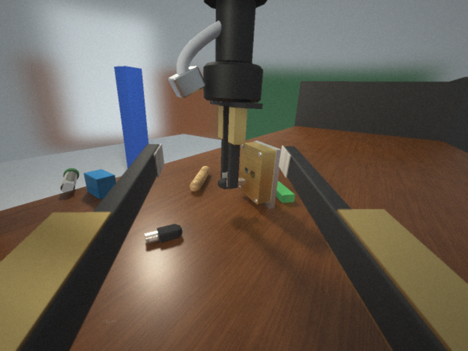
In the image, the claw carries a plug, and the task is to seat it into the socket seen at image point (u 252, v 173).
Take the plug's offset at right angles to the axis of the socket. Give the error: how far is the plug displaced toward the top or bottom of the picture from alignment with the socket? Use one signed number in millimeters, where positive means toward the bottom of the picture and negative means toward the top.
+10 mm
